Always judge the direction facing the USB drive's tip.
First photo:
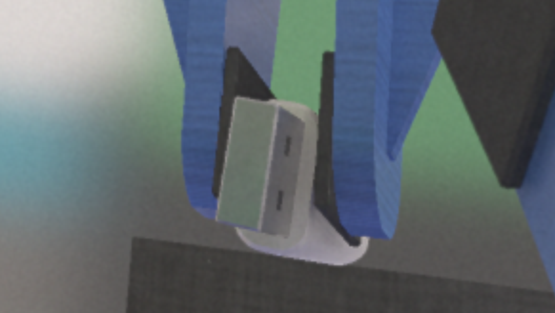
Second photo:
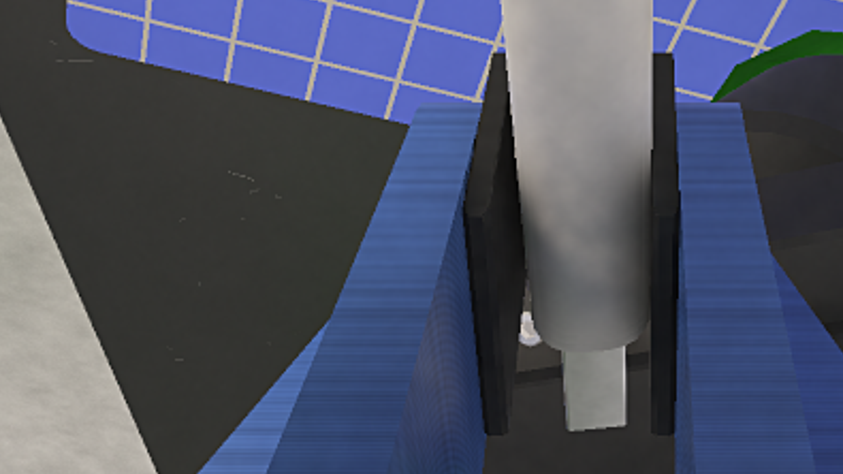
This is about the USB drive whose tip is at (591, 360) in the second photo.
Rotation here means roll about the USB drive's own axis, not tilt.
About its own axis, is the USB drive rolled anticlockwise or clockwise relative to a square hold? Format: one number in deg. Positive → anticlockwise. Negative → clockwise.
-6
